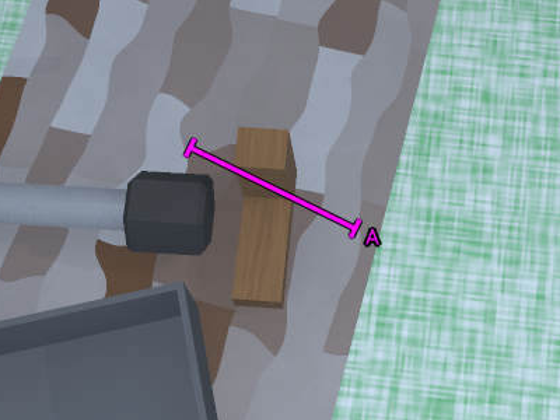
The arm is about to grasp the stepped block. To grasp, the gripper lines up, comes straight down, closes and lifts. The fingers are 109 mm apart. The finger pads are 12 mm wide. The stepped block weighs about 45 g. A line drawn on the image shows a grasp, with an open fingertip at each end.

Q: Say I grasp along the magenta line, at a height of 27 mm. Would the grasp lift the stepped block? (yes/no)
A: yes
